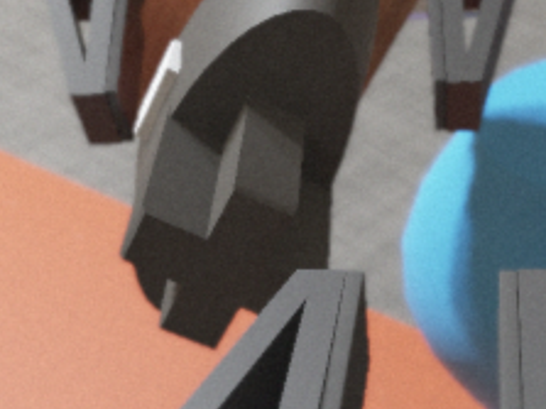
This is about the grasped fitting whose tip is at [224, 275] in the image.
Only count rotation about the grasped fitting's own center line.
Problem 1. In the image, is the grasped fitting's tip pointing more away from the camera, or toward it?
toward
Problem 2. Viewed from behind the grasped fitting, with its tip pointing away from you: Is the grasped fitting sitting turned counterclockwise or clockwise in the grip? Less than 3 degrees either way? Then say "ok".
counterclockwise
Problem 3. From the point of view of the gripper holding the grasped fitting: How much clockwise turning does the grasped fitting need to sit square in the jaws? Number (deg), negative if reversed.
31
